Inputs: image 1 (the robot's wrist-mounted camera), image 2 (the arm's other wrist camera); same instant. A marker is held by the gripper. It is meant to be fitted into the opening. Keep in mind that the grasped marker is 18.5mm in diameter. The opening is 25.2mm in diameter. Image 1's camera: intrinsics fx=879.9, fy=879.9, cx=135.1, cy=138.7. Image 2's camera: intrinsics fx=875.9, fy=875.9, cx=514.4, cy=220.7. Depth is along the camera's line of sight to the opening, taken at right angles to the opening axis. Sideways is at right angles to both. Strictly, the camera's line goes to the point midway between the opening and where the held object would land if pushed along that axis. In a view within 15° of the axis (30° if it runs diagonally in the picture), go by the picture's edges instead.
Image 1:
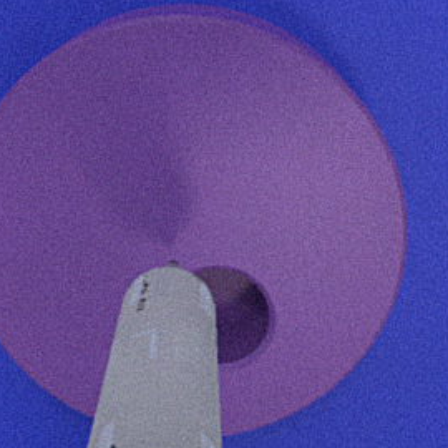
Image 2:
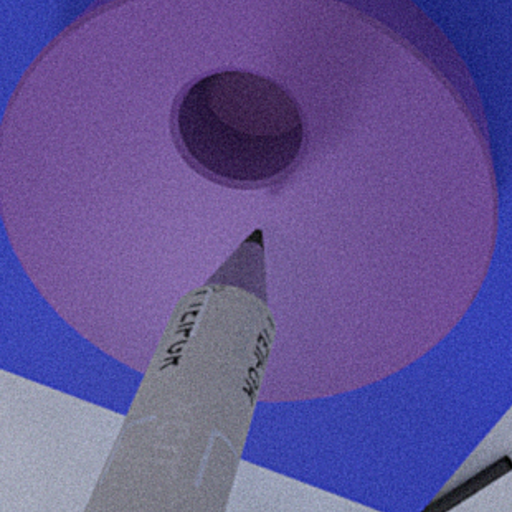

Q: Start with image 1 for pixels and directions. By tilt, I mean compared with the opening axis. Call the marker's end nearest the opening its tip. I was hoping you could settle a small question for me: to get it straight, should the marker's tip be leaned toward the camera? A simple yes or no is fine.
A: Yes
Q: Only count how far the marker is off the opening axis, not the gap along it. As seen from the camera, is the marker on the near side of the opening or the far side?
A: near
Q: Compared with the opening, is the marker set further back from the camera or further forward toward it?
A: Further forward
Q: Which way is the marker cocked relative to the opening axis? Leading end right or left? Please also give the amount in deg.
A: left, 1 degree
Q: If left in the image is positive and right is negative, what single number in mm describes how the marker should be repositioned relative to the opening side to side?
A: -11.6 mm
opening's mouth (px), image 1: (217, 319)
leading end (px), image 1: (173, 263)
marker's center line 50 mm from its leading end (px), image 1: (164, 353)
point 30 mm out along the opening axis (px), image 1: (217, 381)
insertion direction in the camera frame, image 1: [0.10, -0.23, 0.97]
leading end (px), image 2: (258, 232)
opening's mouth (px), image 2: (239, 130)
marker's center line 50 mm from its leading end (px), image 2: (196, 402)
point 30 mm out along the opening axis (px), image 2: (209, 202)
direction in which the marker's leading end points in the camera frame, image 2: [-0.04, -0.55, 0.83]
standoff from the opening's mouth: 7.7 mm
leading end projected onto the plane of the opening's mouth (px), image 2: (263, 213)
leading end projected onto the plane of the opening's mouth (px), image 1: (174, 252)
